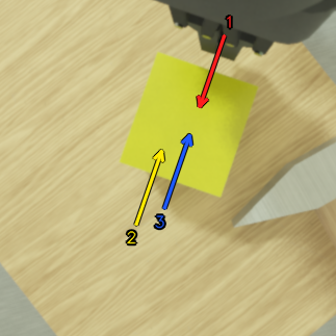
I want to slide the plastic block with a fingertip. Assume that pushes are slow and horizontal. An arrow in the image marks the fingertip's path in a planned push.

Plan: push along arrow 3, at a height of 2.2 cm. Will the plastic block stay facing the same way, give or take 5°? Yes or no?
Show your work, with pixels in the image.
The push goes from (164, 207) to (189, 135).
In the image, it goes mostly up.
The center of mass is at (190, 127).
The push's line passes through the center of mass.
Pushing up, through the center of mass, slides it with almost no turn.
Answer: Yes
